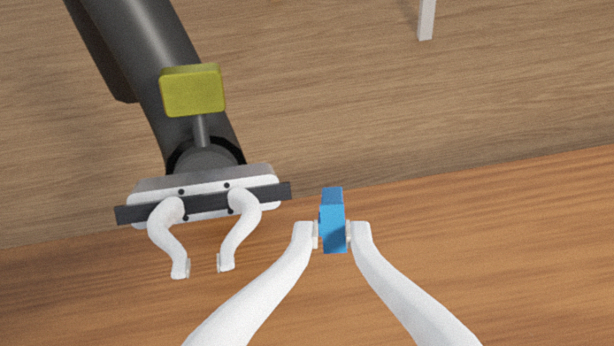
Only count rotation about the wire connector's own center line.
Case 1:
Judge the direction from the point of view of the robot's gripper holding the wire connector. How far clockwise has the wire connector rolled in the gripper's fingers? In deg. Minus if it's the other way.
-4
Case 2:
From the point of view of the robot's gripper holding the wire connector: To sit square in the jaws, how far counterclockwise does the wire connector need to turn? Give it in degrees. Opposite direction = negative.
-4
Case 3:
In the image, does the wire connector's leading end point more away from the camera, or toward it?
Away
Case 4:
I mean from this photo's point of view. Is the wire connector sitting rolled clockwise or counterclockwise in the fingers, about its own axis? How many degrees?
Counterclockwise, 4 deg
